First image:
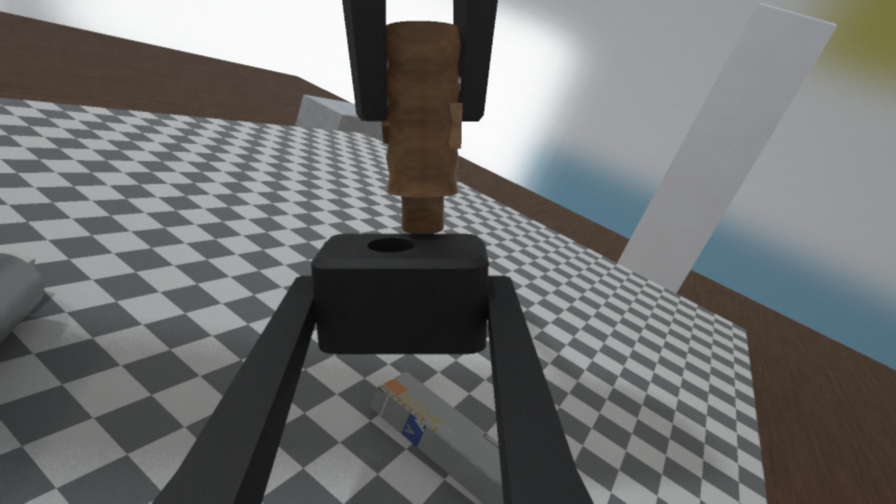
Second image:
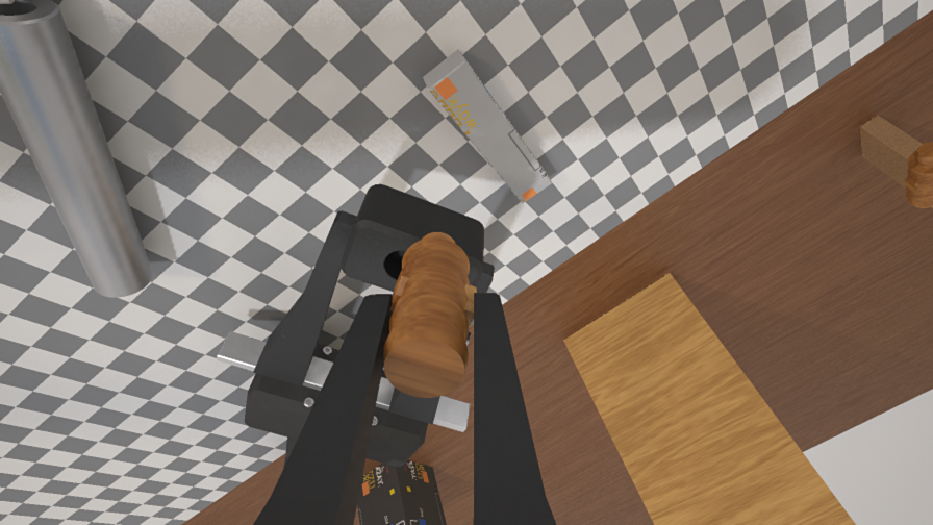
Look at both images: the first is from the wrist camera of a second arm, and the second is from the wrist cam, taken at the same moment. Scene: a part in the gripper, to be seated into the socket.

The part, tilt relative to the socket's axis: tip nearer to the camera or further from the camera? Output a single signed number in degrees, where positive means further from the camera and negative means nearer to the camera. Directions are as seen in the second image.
4

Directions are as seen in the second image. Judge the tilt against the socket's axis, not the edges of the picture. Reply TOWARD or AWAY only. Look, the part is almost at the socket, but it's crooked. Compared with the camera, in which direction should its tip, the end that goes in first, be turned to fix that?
TOWARD

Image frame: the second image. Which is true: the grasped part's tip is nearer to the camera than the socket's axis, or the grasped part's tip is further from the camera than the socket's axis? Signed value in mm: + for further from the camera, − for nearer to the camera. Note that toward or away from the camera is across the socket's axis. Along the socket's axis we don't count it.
-10.7
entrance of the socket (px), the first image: (391, 244)
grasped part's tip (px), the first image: (422, 229)
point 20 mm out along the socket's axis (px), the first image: (388, 170)
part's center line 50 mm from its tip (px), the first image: (422, 46)
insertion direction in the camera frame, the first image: [0.00, 0.95, 0.33]
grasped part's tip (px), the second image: (437, 248)
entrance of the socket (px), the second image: (403, 266)
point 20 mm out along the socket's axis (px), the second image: (393, 306)
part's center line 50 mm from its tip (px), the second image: (426, 355)
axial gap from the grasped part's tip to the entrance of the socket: 0.6 mm
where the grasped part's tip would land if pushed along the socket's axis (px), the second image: (438, 246)
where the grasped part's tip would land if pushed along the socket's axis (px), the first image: (422, 231)
